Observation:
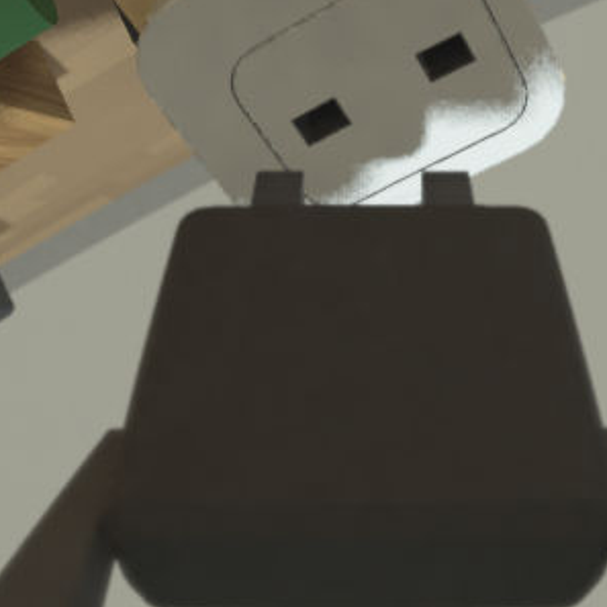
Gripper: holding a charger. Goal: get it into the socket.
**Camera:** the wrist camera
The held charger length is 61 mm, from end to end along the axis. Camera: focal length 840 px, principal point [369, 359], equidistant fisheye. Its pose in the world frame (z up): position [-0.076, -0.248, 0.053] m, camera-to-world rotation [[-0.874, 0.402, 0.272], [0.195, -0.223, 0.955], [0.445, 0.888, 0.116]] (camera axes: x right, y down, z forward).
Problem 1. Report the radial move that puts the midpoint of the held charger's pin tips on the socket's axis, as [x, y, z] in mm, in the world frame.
[-5.9, -0.4, -0.6]
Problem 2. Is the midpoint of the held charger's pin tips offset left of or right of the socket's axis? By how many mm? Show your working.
Tip at [362, 180], socket at [382, 89]
Gap along the axis ≈ 21.9 mm
Pushed straight in, it lands at [352, 110]
Its miss has a component of 34.1 px left
Scale that way ≈ 6.42 px/mm
Offset = 34.1 / 6.42 = 5.3 mm
Answer: 5.3 mm left
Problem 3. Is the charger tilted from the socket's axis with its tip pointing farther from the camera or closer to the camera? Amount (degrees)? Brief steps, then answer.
If it were straight, the charger would be seen about 31° from end-on
It's seen about 32° from end-on
Its tail end leans 32 - 31 = 1° farther from the camera, so its tip points closer to the camera
Answer: 1° closer
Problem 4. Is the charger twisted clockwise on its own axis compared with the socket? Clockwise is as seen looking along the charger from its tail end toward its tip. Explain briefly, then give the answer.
Across its tip, its midline runs from [258, 181] to [467, 181]
Matched to the socket, that would run from [274, 222] to [457, 137]
So it's rolled about 29° clockwise
Answer: yes
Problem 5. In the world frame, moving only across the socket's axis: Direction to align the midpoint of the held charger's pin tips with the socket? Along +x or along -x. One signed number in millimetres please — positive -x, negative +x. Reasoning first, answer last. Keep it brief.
Move right ≈ 5.3 mm, along [-0.95, 0.18, 0.27]
Move farther from the camera ≈ -2.7 mm, along [0.33, 0.52, 0.79]
x: 5.3 × -0.95 + -2.7 × 0.33 = -5.9 mm
Answer: 5.9
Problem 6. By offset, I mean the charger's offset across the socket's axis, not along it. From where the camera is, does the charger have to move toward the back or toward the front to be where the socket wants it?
front
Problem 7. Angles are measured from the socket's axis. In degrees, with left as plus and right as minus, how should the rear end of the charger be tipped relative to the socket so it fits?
-5°
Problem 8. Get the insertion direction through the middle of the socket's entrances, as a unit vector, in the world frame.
[0.00, 0.83, -0.55]
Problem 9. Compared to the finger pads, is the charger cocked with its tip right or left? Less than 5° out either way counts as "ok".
ok
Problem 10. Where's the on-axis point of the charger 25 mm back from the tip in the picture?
[362, 300]
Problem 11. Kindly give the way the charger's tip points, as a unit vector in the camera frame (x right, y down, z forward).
[-0.01, -0.70, 0.71]
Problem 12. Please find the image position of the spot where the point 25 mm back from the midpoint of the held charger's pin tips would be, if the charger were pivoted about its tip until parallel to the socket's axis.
[379, 294]
